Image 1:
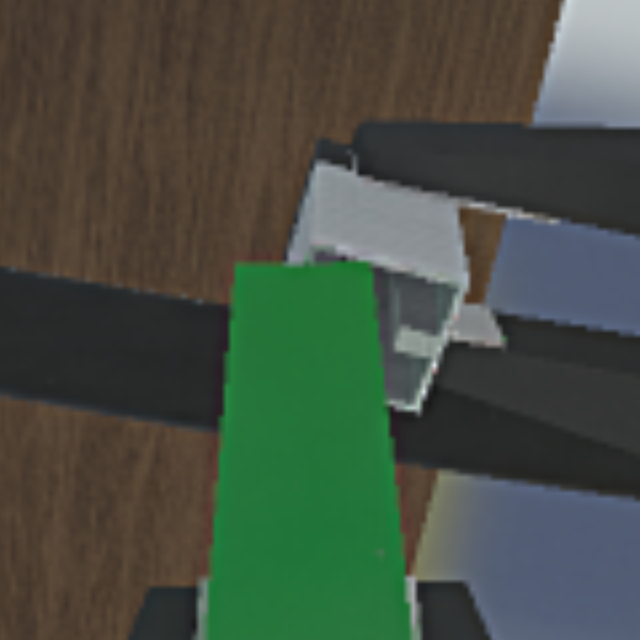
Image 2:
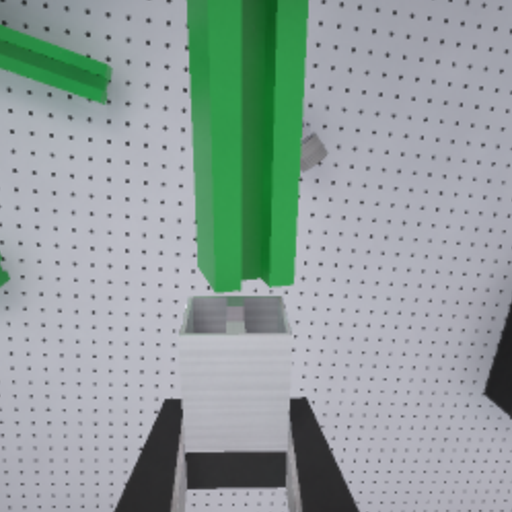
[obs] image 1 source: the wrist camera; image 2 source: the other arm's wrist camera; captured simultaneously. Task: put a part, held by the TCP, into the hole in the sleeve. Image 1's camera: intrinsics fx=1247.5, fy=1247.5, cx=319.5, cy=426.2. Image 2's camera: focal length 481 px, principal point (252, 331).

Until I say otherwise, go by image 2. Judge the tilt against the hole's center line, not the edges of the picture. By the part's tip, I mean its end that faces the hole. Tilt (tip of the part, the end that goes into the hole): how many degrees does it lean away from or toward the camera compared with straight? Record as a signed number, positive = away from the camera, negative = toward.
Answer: 2°

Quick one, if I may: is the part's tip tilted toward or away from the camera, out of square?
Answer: Away

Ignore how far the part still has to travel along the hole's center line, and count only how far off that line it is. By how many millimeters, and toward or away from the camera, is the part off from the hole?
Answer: 11.3 mm away from the camera.

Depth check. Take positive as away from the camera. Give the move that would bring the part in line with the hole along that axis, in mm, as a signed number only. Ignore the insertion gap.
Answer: -11.3

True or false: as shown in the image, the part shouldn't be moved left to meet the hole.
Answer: False

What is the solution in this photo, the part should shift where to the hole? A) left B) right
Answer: A

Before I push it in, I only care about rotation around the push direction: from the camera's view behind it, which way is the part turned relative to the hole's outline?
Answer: Counterclockwise

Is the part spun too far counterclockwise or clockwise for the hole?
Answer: Counterclockwise

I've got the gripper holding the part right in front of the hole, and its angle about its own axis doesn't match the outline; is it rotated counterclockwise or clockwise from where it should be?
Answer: It's rotated 16° counterclockwise from where it should be.
